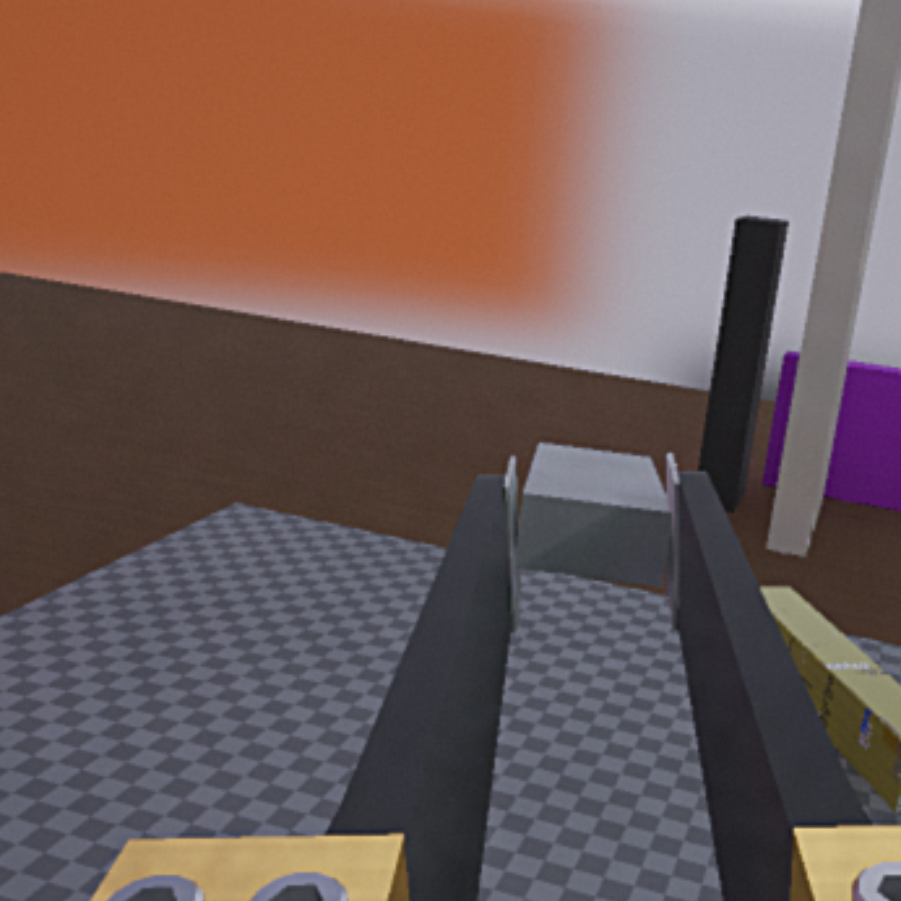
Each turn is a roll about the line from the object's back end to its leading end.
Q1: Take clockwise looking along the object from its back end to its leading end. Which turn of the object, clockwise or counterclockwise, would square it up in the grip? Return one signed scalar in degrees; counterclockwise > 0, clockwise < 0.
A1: +9
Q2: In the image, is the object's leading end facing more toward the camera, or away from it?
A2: away
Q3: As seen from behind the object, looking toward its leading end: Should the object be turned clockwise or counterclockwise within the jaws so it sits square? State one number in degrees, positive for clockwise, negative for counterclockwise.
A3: -9
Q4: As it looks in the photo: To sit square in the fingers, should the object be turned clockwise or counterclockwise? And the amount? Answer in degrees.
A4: 9 deg counterclockwise
